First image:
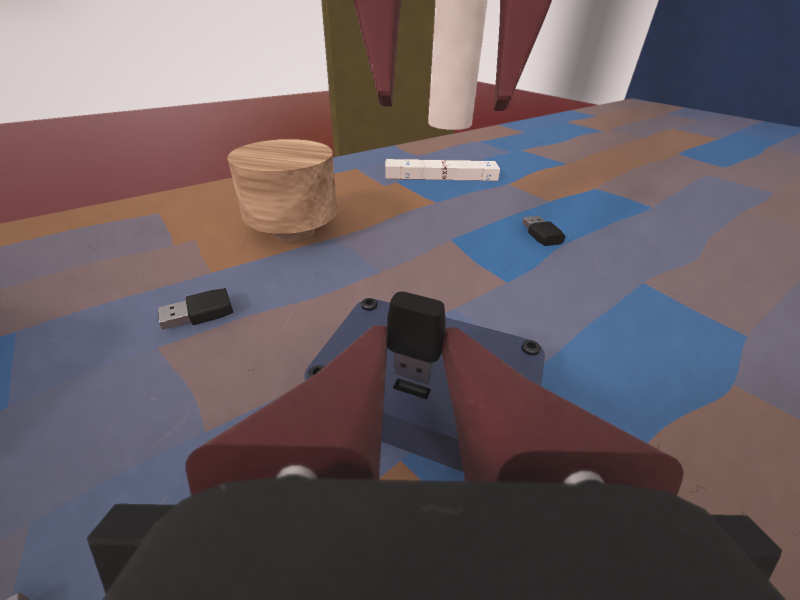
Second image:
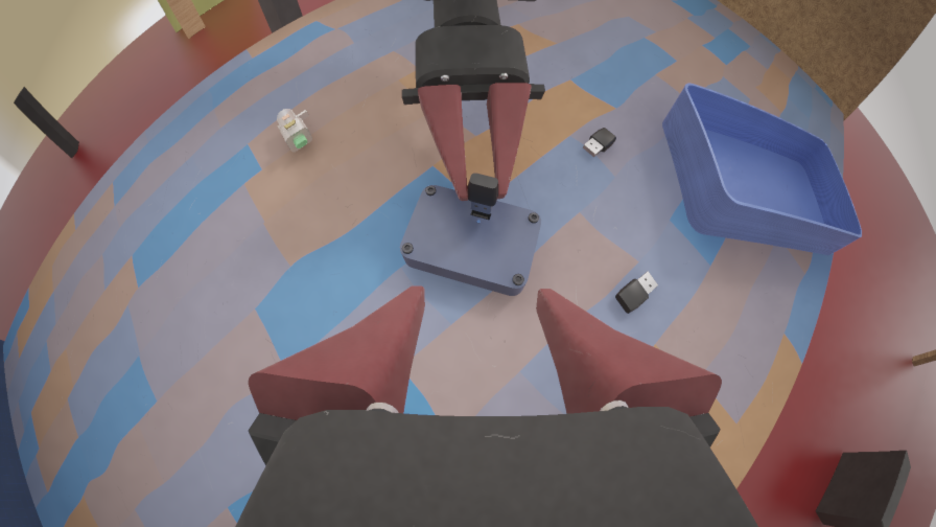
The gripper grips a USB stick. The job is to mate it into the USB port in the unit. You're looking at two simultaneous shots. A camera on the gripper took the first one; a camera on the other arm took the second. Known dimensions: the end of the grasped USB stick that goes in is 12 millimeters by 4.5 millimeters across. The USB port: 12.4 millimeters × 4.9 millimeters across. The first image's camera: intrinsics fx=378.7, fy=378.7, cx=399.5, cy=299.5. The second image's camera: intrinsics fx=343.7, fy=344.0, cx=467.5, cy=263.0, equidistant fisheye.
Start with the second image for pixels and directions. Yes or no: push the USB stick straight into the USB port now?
Yes. It's lined up and straight, so guide it straight in.
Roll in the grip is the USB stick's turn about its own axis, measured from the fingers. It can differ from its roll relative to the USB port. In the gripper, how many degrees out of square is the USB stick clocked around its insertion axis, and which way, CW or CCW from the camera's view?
21° CW
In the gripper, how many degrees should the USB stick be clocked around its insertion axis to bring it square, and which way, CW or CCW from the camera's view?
21° CCW
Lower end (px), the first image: (412, 374)
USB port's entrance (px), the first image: (411, 388)
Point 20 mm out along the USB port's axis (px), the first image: (414, 346)
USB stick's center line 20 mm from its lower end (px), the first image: (415, 329)
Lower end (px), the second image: (481, 209)
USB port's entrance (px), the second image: (480, 214)
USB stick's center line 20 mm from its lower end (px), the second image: (482, 190)
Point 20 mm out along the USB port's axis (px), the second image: (482, 197)
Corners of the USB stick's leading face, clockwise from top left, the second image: (472, 203), (491, 208), (489, 214), (470, 209)
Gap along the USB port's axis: 7 mm
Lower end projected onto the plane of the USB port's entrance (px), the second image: (480, 214)
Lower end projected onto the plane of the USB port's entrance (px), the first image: (412, 388)
